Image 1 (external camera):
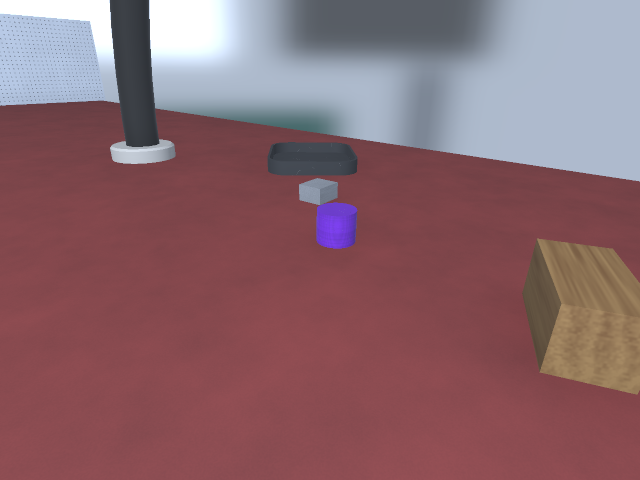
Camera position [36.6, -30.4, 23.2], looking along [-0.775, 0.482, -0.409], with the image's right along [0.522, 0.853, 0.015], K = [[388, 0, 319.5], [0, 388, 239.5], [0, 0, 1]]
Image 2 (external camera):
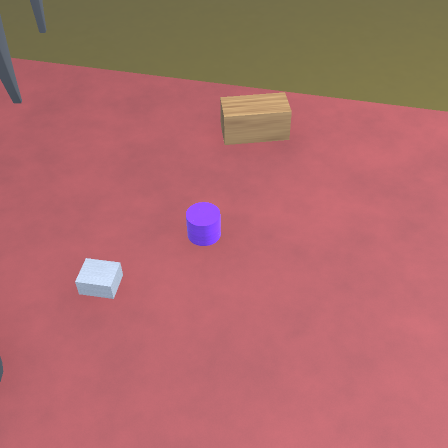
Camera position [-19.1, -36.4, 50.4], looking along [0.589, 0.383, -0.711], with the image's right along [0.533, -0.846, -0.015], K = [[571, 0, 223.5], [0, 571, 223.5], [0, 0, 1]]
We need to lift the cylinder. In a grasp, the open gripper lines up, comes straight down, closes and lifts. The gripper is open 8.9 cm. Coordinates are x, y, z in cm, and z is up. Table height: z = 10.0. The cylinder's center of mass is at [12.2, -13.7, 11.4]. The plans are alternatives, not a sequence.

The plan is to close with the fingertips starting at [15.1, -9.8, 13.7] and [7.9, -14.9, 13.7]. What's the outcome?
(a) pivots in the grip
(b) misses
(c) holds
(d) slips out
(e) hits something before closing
b

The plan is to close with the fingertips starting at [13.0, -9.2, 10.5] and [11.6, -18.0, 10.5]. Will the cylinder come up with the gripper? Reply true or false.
true

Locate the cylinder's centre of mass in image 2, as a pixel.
[203, 224]

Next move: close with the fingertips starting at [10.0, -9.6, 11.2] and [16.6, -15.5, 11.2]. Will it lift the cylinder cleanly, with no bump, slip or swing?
No.

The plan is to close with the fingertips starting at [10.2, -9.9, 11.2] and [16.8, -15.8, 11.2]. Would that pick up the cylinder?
No.

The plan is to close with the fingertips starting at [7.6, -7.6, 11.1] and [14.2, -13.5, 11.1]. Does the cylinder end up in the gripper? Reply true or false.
false

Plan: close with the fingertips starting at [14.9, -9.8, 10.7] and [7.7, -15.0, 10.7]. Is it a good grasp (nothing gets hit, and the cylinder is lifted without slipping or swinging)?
No

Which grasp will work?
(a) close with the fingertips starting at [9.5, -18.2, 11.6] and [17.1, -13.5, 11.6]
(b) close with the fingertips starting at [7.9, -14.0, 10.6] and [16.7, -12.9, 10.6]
(b)

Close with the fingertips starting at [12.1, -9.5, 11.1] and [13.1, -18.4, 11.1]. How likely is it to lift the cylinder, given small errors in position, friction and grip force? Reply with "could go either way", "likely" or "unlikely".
likely

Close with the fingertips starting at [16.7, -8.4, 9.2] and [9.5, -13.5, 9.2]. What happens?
A finger hits the table on the way in.
